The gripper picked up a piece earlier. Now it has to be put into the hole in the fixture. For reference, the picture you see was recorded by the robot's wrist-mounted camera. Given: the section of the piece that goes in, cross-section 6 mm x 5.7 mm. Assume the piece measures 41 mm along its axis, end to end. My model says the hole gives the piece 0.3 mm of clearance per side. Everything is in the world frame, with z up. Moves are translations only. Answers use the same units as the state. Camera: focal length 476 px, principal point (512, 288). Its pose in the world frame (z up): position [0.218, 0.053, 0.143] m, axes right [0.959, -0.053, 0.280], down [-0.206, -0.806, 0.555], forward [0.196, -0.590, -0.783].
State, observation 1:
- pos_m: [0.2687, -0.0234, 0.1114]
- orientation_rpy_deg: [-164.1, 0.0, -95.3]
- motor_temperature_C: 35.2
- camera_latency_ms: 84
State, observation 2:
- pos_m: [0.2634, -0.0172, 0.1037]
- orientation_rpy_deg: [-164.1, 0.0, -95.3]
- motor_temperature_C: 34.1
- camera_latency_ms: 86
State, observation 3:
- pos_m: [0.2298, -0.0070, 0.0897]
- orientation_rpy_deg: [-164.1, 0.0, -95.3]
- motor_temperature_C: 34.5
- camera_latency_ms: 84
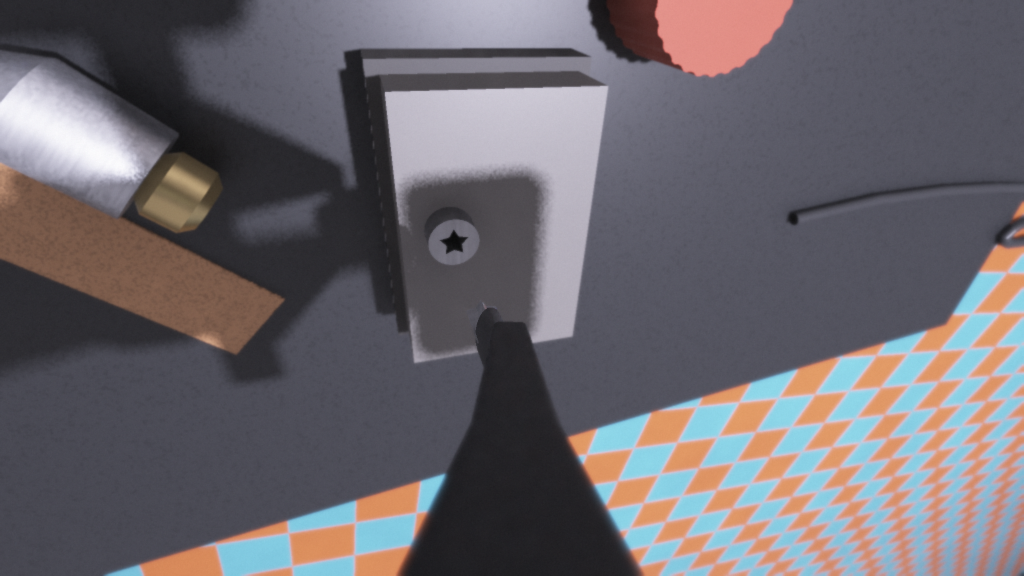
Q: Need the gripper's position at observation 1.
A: [0.2687, -0.0234, 0.1114]
